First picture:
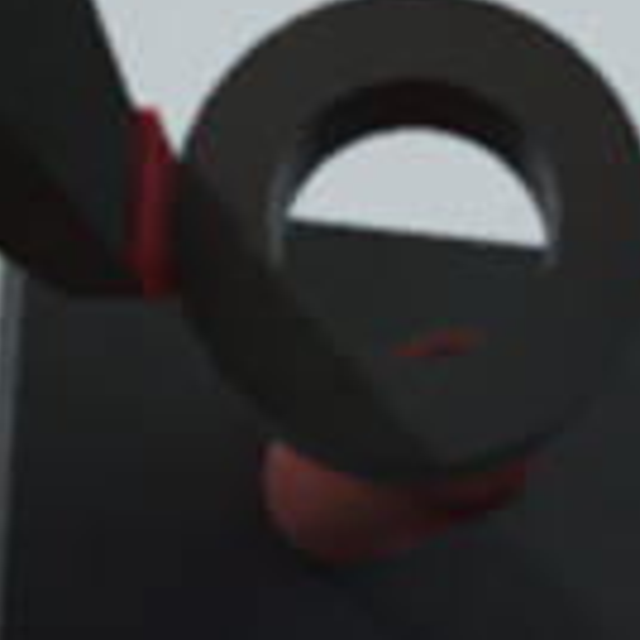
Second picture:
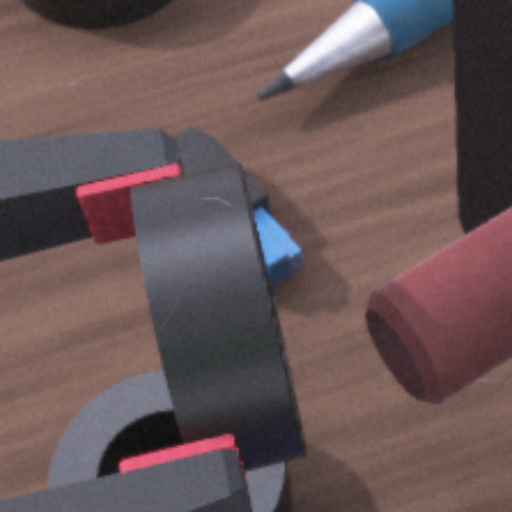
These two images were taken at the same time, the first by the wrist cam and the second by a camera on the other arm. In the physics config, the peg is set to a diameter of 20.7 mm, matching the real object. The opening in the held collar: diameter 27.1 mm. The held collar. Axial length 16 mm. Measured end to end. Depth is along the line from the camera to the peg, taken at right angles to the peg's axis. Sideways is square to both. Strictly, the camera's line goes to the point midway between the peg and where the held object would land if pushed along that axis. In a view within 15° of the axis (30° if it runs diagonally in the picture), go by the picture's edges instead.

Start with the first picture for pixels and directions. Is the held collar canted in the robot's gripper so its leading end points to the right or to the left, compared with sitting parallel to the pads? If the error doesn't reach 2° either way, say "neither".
neither

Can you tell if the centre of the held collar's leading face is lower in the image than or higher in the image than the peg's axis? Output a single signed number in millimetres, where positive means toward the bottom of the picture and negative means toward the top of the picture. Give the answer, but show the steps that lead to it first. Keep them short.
Leading end at [413, 259], peg at [463, 421]
Gap along the axis ≈ 13.9 mm
Pushed straight on, it lands at [366, 294]
Its miss has a component of 158.4 px toward the top of the picture
Scale that way ≈ 9.33 px/mm
Offset = 158.4 / 9.33 = 17.0 mm
Final answer: -17.0

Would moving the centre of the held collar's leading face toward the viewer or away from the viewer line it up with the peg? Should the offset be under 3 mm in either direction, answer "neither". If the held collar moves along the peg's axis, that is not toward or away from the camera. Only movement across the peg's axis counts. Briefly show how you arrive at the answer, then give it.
The first picture: leading end at [413, 259], peg at [463, 421]
The second picture: leading end at [274, 308], peg at [394, 354]
Let g be the gap along the axis, d the offset away from the first picture's camera, and s the offset downward in the first picture
s ≈ -17.0 mm
In the first picture it looks 2.7 mm out along the axis: 0.44 g + 0.89 d + 0.09 s = 2.7
In the second picture it looks 11.8 mm out along the axis: 0.97 g - 0.21 d + 0.13 s = 11.8
Solving: g = 14.0 mm, d = -2.2 mm
Final answer: neither

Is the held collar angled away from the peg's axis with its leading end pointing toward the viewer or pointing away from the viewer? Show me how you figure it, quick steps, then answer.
Leading end at [413, 259]
10 mm back along its center line: [413, 233]
If it were straight, that would be at [451, 230]
The difference has a component of 30.2 px toward the viewer
At about 9.18 px/mm, that's 30.2 / 9.18 = 3.3 mm
Its back end leans asin(3.3 / 10) = 19° that way, so its leading end points away from the viewer
Final answer: Away
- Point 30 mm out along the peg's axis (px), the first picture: [589, 357]
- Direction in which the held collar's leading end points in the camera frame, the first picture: [-0.02, 0.30, 0.95]
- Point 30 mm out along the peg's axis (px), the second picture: [230, 457]
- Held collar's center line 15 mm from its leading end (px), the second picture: [176, 331]
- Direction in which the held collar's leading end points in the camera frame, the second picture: [0.96, -0.22, 0.16]
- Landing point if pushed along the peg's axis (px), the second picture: [350, 262]

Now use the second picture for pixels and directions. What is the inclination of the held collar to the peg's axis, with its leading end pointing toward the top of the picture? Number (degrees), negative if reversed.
-18
